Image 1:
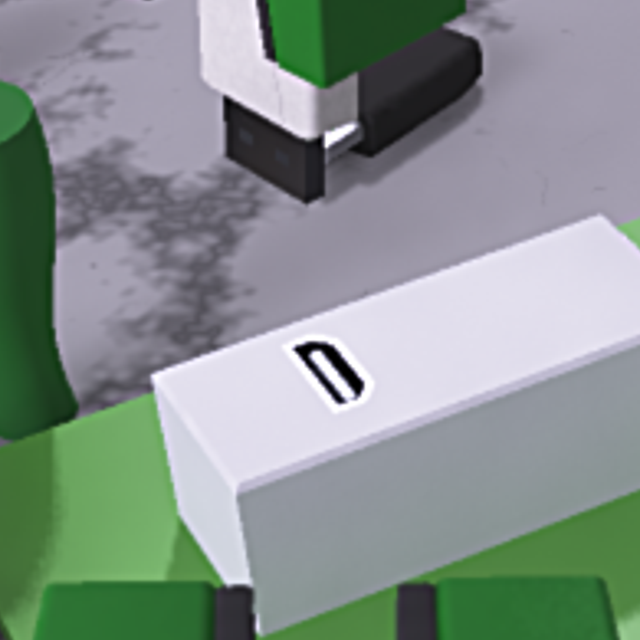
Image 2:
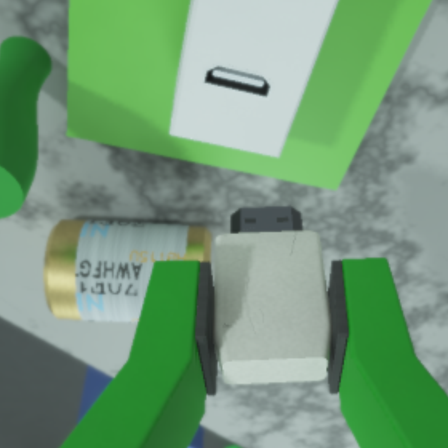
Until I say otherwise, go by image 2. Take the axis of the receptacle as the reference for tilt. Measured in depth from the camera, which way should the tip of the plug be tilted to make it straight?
Toward the camera

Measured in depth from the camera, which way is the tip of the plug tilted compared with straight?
Away from the camera

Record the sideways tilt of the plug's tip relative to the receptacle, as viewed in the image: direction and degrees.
Left, 2°

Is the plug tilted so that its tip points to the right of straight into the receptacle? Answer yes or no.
no

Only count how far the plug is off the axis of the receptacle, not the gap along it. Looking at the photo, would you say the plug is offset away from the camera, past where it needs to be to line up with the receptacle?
Yes

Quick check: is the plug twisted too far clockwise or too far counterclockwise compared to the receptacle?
counterclockwise

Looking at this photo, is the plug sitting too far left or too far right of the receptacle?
It's sitting too far right.

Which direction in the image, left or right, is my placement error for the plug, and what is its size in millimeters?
Right, 6.0 mm
